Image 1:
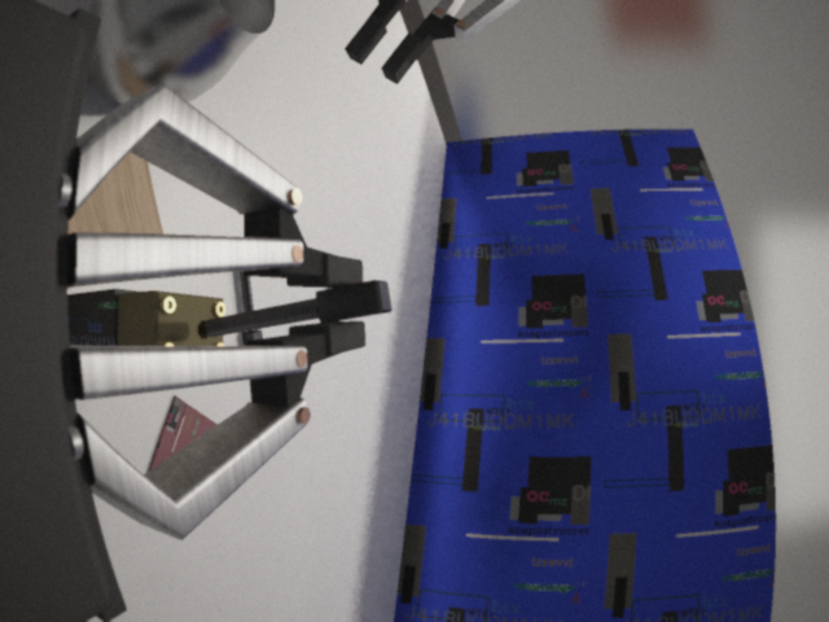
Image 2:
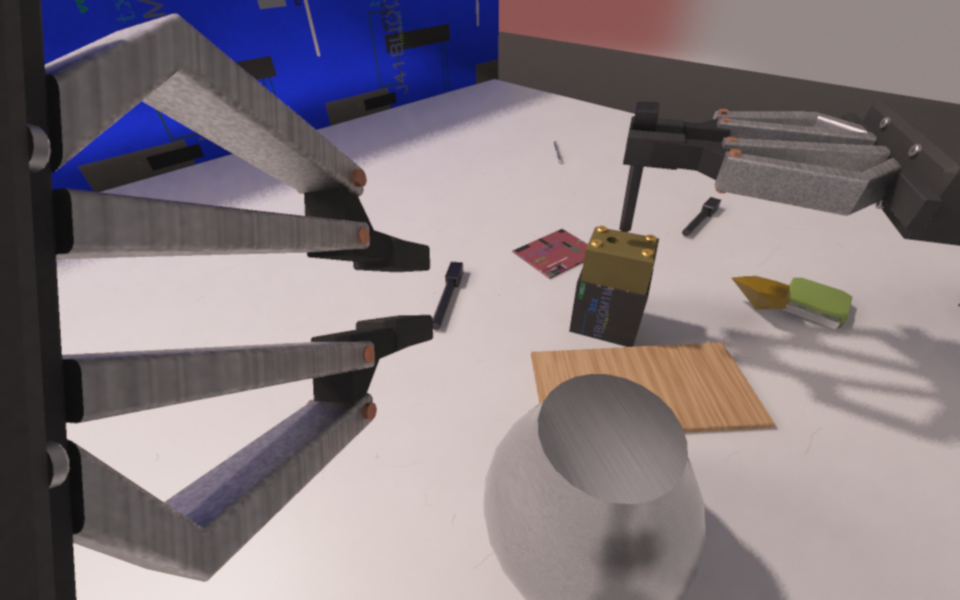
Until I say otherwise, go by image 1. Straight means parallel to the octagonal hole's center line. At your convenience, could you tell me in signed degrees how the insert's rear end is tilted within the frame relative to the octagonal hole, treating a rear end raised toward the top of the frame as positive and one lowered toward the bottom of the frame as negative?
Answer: +7°

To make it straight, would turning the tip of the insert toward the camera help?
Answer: No

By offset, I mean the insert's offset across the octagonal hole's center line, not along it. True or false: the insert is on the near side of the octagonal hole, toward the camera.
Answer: True

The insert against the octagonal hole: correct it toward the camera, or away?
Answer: away

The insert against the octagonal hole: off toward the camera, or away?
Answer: toward the camera
